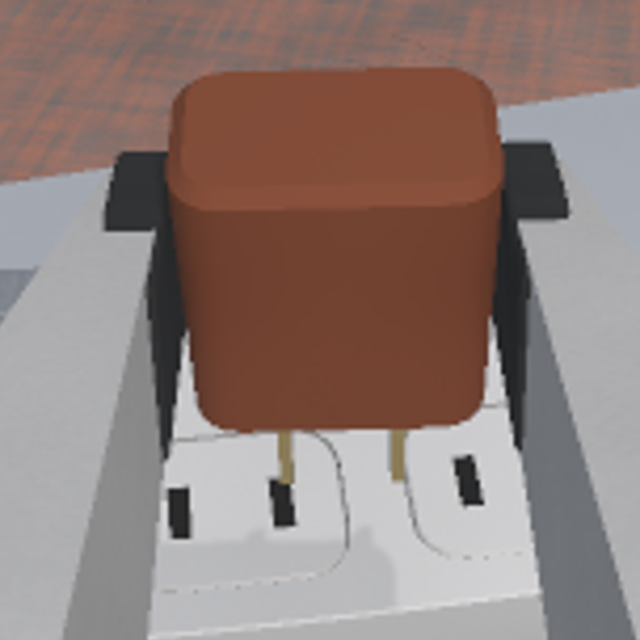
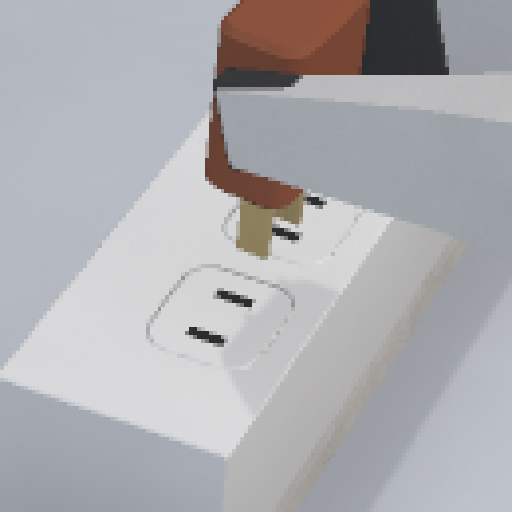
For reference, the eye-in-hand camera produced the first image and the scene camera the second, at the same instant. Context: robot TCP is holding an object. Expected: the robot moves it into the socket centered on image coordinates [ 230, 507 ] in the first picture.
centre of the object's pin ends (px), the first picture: (341, 463)
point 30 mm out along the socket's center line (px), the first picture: (212, 355)
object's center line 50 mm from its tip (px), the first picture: (334, 156)
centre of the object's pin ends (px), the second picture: (269, 236)
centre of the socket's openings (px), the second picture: (220, 317)
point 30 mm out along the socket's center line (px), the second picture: (234, 191)
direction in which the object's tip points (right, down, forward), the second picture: [-0.15, 0.81, 0.56]
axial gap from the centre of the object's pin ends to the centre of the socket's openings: 11.4 mm
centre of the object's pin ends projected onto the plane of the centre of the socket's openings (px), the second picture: (263, 282)
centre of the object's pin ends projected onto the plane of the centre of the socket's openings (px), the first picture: (343, 516)

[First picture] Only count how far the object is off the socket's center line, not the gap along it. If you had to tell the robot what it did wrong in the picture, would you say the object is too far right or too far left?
I'd say it's too far right.

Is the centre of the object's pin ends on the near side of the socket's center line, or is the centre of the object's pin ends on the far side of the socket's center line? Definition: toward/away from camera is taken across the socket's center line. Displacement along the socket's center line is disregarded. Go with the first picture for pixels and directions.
near side

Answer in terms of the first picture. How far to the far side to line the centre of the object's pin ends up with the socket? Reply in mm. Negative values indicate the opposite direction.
2.4

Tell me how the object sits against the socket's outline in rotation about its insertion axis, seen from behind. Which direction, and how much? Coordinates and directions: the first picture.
Clockwise, 6 degrees

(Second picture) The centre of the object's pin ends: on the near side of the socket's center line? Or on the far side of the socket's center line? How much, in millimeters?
far side, 11.7 mm
